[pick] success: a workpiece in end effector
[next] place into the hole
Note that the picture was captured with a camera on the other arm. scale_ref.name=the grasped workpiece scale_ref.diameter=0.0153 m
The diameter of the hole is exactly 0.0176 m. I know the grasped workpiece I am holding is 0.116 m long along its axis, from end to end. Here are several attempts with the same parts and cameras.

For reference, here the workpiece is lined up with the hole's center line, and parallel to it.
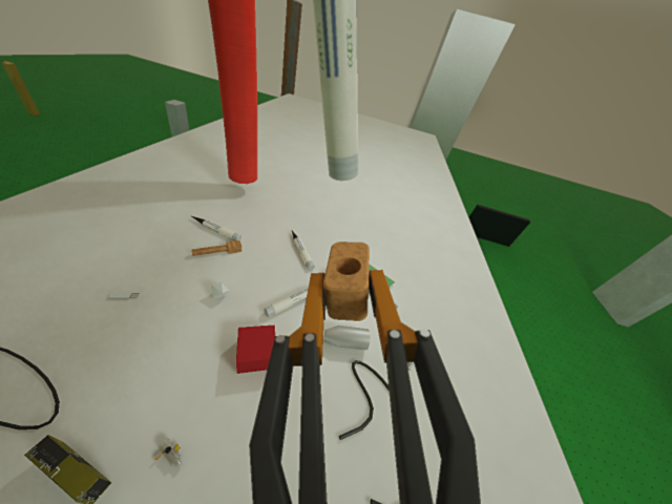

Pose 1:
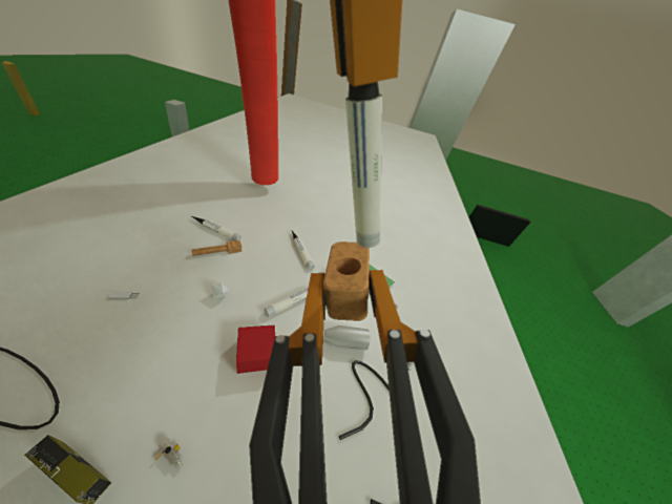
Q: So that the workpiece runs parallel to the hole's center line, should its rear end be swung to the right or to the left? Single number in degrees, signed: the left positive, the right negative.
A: -2
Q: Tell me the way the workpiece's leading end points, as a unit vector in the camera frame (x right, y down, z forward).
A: [0.13, 0.71, 0.70]
